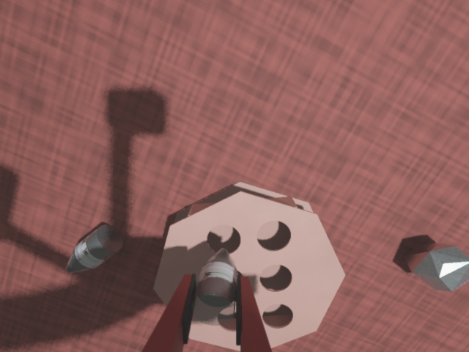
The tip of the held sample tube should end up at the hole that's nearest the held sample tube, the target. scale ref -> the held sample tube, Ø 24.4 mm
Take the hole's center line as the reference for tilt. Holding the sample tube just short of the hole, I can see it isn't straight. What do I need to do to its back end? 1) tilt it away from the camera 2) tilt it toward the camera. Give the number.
2
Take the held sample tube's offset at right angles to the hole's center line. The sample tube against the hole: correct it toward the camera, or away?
toward the camera
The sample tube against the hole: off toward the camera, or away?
away
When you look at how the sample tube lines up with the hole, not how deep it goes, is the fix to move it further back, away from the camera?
No
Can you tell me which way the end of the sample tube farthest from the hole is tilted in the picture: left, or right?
Left
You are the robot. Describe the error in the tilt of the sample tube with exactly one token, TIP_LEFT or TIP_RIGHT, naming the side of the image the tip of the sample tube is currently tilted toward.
TIP_RIGHT
